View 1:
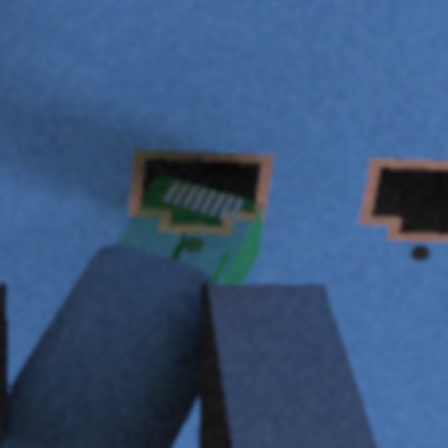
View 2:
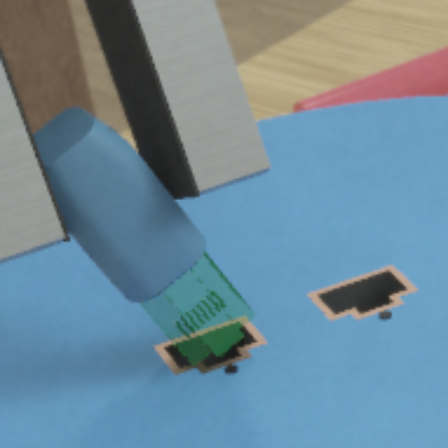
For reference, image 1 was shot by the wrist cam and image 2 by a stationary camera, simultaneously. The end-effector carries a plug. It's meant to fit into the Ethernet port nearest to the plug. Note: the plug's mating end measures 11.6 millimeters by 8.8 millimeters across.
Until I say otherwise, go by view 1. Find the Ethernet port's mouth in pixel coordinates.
(200, 185)

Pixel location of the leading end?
(209, 211)

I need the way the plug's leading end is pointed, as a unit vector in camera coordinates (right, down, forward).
[0.39, -0.53, 0.76]

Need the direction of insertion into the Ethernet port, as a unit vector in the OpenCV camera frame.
[0.00, -0.61, 0.79]

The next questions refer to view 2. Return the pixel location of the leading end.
(217, 332)

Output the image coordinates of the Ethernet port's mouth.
(210, 344)

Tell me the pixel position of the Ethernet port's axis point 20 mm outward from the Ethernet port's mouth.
(185, 227)

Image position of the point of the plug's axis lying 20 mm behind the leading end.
(140, 239)

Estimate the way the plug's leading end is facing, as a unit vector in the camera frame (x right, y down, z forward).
[0.41, 0.66, 0.63]

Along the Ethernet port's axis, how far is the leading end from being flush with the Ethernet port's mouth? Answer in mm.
2.5 mm

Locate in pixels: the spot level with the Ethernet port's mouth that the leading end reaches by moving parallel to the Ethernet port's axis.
(220, 346)

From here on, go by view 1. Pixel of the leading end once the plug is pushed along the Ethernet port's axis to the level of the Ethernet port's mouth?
(208, 195)

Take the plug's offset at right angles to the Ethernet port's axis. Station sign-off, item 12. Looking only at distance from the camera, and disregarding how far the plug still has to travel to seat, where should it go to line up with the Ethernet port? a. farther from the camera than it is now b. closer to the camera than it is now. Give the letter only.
b

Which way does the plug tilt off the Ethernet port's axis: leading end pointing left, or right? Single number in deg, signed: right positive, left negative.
23

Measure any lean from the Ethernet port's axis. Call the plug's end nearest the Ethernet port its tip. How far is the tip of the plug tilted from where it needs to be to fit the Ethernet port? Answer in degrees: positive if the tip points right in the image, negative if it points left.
+23°

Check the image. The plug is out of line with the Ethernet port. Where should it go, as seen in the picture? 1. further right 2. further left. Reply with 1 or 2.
2

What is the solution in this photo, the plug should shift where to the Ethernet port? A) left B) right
A

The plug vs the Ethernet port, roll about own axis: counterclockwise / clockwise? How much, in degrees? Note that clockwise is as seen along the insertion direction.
3° counterclockwise

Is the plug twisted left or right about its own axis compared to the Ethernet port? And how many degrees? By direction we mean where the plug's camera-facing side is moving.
3° left

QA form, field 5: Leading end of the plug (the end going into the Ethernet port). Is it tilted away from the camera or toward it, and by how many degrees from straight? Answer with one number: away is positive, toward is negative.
5°

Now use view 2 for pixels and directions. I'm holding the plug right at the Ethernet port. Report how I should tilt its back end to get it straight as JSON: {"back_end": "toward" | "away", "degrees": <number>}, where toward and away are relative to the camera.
{"back_end": "away", "degrees": 4}
